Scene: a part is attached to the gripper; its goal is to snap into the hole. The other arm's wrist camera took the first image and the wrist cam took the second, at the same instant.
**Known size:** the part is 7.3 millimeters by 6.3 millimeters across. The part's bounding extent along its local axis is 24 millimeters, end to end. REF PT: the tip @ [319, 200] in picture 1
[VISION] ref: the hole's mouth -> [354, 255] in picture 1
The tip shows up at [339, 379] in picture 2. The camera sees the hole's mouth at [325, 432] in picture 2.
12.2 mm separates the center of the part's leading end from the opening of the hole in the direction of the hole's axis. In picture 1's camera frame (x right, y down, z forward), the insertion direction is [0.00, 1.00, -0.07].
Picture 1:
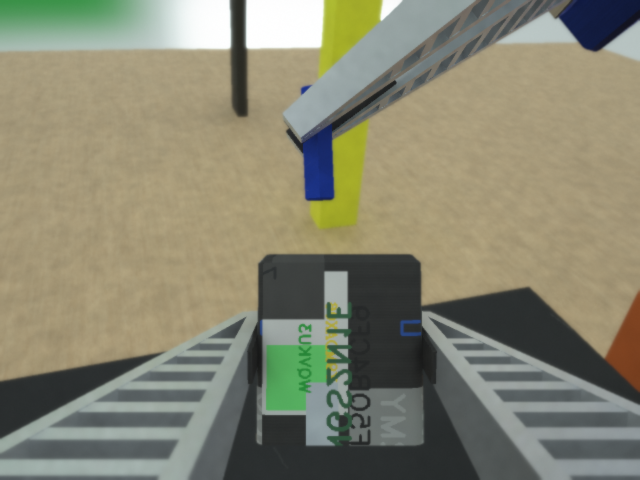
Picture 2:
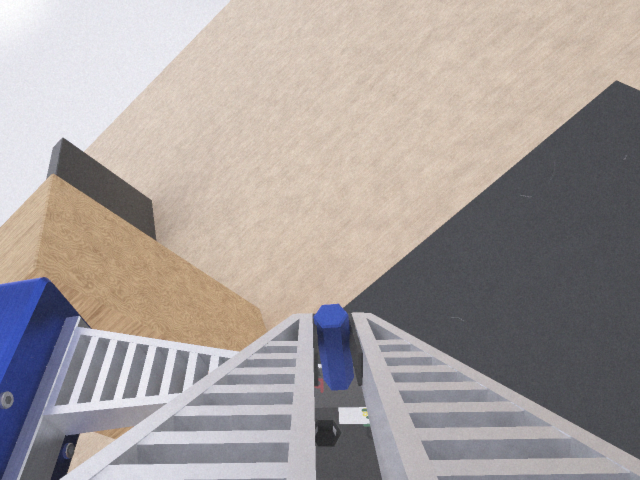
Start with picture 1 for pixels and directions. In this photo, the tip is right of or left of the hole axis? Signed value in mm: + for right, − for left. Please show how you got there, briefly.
Tip at [319, 200], hole at [354, 255]
Gap along the axis ≈ 12.2 mm
Pushed straight in, it lands at [319, 256]
Its miss has a component of 34.7 px left
Scale that way ≈ 4.71 px/mm
Offset = 34.7 / 4.71 = 7.4 mm
Answer: -7.4
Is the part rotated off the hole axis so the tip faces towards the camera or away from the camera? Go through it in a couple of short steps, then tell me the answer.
Tip at [319, 200]
10 mm back along its center line: [317, 154]
If it were straight, that would be at [319, 154]
The difference has a component of 1.1 px towards the camera
At about 1.09 px/mm, that's 1.1 / 1.09 = 1.0 mm
Its back end leans asin(1.0 / 10) = 6° that way, so its tip points away from the camera
Answer: Away
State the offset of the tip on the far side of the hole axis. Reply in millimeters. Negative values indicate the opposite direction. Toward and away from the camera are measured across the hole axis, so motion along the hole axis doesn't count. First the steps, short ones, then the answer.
Picture 1: tip at [319, 200], hole at [354, 255]
Picture 2: tip at [339, 379], hole at [325, 432]
Let g be the gap along the axis, d the offset away from picture 1's camera, and s the offset to the right in picture 1
s ≈ -7.4 mm
In picture 1 it looks 12.1 mm out along the axis: 1.0 g - 0.04 d = 12.1
In picture 2 it looks 2.8 mm across the axis (right is positive): 1.0 d + 0.01 s = 2.8
Solving: g = 12.2 mm, d = 2.9 mm
Answer: 2.9
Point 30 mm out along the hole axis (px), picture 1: [353, 115]
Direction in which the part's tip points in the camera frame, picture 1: [0.04, 1.00, 0.03]
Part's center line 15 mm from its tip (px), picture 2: [334, 341]
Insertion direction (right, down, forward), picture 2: [0.00, 0.71, 0.70]
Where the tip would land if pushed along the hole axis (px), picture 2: [337, 404]
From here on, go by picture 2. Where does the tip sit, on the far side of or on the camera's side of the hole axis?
Far side
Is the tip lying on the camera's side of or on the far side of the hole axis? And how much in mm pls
7.5 mm to the far side
